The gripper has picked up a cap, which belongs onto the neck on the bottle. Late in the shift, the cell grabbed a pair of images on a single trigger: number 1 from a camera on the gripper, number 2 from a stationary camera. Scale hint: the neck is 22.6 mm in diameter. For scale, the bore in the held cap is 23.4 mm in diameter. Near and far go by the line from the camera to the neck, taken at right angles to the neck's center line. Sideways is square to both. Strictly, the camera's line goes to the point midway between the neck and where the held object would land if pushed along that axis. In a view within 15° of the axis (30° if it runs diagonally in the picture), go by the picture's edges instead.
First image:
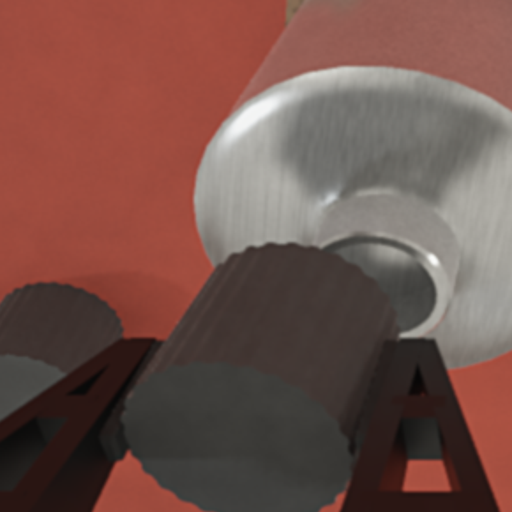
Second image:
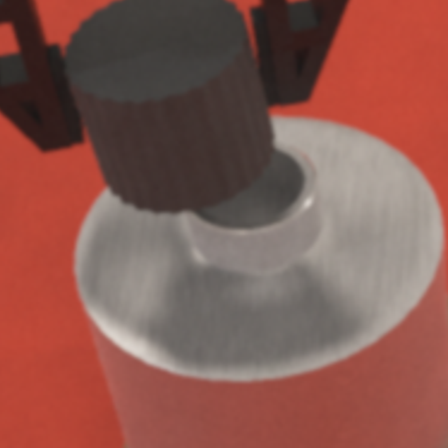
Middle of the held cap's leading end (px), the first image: [302, 321]
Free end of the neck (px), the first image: [375, 291]
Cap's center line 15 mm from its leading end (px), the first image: [261, 401]
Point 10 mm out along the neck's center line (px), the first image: [360, 340]
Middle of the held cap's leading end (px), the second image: [188, 153]
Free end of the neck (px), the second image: [249, 183]
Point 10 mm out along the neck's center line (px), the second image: [240, 138]
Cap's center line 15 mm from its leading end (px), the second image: [166, 80]
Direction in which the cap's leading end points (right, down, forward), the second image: [0.10, 0.66, 0.75]
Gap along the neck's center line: 7.6 mm
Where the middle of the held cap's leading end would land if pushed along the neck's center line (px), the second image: [196, 188]
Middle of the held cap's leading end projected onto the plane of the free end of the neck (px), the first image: [316, 284]

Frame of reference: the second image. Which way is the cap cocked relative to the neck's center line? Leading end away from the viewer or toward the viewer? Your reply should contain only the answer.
Toward

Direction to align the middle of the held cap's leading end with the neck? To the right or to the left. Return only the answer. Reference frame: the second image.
Right

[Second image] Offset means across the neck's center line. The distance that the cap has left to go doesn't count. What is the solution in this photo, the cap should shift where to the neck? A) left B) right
B
